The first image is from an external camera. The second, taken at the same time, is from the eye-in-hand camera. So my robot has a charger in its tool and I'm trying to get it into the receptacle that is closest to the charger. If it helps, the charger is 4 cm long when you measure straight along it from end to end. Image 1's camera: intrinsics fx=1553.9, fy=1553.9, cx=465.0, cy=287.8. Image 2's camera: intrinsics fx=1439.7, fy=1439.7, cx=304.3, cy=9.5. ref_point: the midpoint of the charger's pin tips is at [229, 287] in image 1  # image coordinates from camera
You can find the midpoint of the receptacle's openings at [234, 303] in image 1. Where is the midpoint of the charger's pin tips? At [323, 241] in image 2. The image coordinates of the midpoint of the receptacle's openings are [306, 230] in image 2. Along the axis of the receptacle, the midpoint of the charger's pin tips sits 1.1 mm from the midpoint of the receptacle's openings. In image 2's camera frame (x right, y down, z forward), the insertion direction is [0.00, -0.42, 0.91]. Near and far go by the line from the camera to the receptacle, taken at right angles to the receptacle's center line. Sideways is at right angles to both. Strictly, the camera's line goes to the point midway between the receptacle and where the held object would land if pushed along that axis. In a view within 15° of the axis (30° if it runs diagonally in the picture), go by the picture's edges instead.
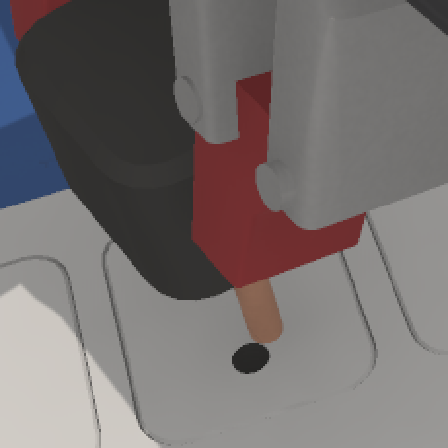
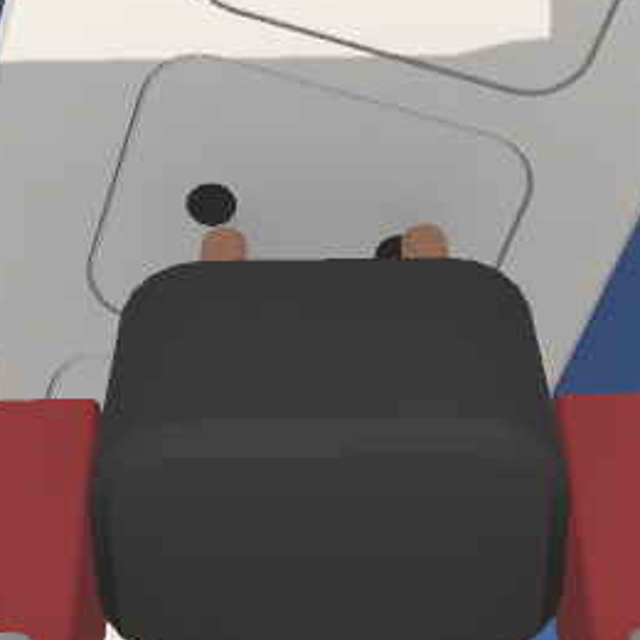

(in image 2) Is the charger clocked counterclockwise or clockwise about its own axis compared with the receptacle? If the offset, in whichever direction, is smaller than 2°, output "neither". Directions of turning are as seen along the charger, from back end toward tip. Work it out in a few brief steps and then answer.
Across its tip, its midline runs from [202, 243] to [445, 240]
Matched to the receptacle, that would run from [207, 210] to [437, 272]
So it's rolled about 19° counterclockwise
Answer: Counterclockwise

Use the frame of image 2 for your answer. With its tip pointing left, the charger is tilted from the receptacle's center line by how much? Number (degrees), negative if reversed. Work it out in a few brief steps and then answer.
Tip at [323, 241]
30 mm back along its center line: [327, 464]
If it were straight, that would be at [327, 462]
The difference has a component of 0.8 px right
At about 13.05 px/mm, that's 0.8 / 13.05 = 0.1 mm
Its back end leans asin(0.1 / 30) = 0° that way
Answer: 0

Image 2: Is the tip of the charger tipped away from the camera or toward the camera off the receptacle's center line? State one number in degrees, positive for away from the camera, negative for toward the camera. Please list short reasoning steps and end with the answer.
If it were straight, the charger would be seen about 34° from end-on
It's seen about 34° from end-on
Its back end leans 34 - 34 = 0°
Answer: 0

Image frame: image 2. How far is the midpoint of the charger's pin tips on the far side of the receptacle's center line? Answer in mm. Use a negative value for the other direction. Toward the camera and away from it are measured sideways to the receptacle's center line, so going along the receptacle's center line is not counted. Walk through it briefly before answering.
Image 2: tip at [323, 241], receptacle at [306, 230]
Image 1: tip at [229, 287], receptacle at [234, 303]
Let g be the gap along the axis, d the offset away from image 2's camera, and s the offset to the right in image 2
s ≈ 1.7 mm
In image 2 it looks 1.0 mm out along the axis: 0.55 g + 0.83 d - 0.01 s = 1.0
In image 1 it looks 0.0 mm across the axis (right is positive): 0.96 d - 0.27 s = 0.0
Solving: g = 1.1 mm, d = 0.5 mm
Answer: +0.5

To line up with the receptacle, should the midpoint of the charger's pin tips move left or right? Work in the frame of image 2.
Left

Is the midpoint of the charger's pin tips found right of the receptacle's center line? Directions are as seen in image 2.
Yes

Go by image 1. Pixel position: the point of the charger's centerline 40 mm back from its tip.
[148, 60]

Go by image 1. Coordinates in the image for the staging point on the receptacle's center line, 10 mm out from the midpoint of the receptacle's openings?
[216, 253]

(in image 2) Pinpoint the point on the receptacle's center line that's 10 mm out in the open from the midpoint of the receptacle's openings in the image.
[306, 292]

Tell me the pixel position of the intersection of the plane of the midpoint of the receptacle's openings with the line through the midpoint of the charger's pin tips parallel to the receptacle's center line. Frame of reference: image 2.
[323, 234]

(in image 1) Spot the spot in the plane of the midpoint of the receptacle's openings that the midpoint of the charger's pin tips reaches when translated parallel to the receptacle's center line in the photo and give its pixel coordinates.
[231, 293]

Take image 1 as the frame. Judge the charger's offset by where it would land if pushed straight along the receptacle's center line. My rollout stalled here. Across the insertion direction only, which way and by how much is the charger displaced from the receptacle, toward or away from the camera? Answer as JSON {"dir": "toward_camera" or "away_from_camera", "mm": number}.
{"dir": "away_from_camera", "mm": 1.7}

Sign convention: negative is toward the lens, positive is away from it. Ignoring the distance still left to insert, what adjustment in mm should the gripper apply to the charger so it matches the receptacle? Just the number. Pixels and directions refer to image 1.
-1.7
